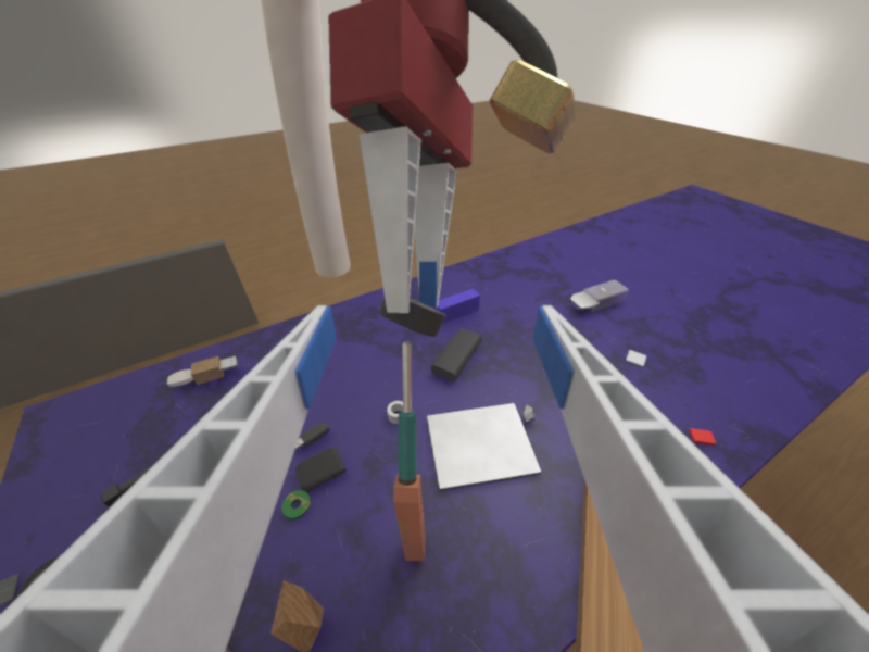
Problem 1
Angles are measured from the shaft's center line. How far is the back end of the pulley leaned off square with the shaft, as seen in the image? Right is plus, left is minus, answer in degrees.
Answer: 23°
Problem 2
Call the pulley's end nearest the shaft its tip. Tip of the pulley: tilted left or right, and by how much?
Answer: Left by 23°
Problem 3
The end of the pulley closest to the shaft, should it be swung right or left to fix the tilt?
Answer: It should be swung right.
